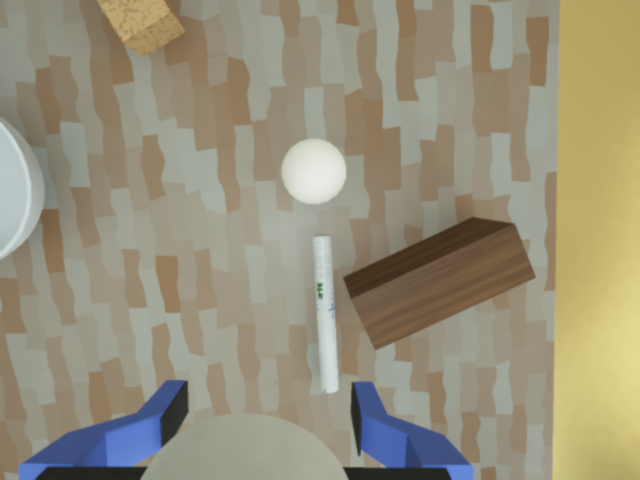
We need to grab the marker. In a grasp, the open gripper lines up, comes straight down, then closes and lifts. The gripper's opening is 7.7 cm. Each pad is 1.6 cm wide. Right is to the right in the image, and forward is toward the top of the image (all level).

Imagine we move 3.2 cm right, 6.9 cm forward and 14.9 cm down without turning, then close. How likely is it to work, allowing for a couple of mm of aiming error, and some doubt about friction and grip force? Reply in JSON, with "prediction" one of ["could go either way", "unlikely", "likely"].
{"prediction": "could go either way"}

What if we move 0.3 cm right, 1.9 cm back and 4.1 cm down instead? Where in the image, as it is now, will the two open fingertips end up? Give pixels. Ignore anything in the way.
(218, 385) and (348, 386)

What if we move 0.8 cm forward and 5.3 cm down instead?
(217, 335) and (341, 336)

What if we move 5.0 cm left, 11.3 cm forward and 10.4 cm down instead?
(160, 168) and (268, 170)

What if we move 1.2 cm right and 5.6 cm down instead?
(238, 344) and (360, 346)

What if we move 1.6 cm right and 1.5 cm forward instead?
(220, 366) and (384, 367)

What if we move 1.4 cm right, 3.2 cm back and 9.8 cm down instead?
(253, 361) and (354, 362)

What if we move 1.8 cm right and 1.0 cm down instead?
(231, 383) and (384, 385)
